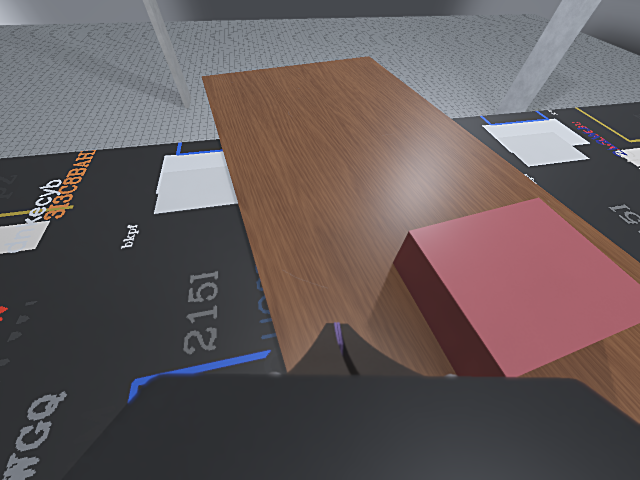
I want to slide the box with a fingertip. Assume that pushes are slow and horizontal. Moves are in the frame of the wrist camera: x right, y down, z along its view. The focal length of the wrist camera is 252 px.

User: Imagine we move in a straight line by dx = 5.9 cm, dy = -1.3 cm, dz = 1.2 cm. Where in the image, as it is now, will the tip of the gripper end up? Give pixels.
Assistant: [462, 293]

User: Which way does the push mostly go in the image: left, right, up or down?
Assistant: right

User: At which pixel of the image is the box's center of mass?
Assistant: [506, 282]

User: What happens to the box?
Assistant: It slides along with almost no turn.
